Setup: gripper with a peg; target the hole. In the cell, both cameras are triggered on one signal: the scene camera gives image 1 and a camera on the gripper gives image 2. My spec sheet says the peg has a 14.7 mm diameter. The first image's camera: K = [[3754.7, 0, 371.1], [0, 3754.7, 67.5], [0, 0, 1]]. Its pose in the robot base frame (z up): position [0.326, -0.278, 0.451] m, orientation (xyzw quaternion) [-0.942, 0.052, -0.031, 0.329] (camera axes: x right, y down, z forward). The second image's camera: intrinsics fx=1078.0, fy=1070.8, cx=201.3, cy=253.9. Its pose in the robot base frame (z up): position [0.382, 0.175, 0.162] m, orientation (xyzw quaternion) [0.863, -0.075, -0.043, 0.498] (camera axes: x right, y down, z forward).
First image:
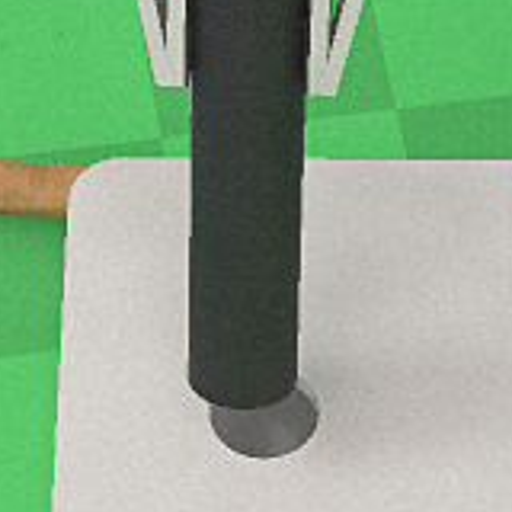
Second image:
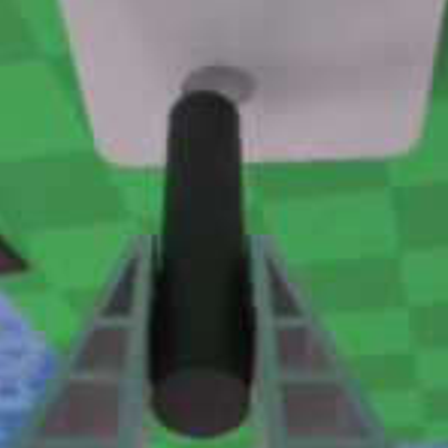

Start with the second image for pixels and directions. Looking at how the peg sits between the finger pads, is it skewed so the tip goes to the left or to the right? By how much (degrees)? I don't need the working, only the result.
0°
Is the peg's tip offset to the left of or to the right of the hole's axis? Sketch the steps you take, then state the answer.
Tip at (204, 121), hole at (218, 88)
Gap along the axis ≈ 8.4 mm
Pushed straight in, it lands at (204, 89)
Its miss has a component of 14.4 px to the left
Scale that way ≈ 4.87 px/mm
Offset = 14.4 / 4.87 = 3.0 mm
=> left
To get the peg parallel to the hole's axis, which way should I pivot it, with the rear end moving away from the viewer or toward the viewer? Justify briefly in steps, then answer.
If it were straight, the peg would be seen about 53° from end-on
It's seen about 31° from end-on
Its rear end leans 53 - 31 = 22° toward the viewer, so its tip points away from the viewer
=> away
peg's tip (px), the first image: (242, 377)
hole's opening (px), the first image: (264, 412)
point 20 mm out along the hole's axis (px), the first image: (264, 328)
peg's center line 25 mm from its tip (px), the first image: (245, 220)
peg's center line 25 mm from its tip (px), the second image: (203, 193)
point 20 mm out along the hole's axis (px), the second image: (219, 168)
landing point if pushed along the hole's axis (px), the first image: (242, 412)
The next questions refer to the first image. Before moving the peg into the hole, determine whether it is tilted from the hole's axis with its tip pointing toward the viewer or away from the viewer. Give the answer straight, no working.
toward
